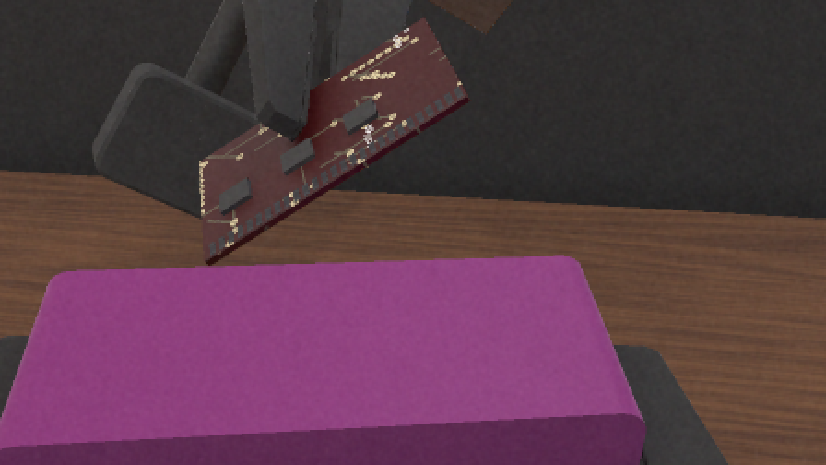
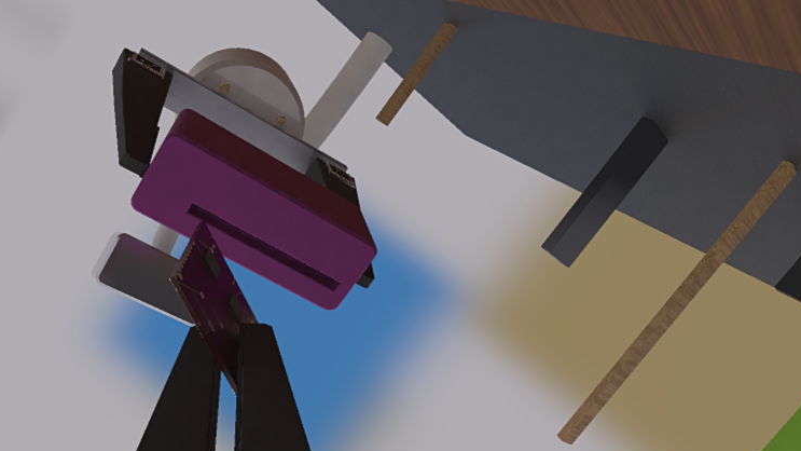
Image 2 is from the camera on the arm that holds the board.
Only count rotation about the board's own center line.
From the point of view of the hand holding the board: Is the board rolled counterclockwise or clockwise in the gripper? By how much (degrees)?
Counterclockwise, 25.7°

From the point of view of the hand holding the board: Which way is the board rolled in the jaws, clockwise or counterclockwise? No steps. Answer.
Counterclockwise

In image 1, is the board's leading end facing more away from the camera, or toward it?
Toward

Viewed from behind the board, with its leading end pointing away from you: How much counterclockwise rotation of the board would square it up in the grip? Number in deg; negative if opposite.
-25.7

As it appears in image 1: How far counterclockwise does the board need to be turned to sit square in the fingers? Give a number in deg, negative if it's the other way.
25.7
